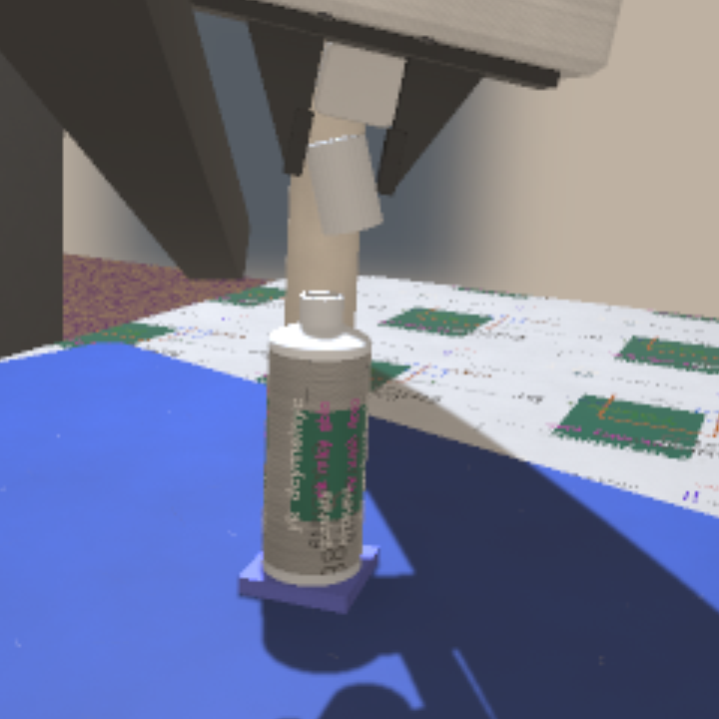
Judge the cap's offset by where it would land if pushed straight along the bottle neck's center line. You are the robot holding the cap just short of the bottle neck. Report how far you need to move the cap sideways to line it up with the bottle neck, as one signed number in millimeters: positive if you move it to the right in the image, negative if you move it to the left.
-9.9 mm
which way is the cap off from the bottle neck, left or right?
right
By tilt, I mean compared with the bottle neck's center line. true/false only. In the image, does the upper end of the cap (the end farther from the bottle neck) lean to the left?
true
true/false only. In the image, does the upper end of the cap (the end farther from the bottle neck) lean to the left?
true
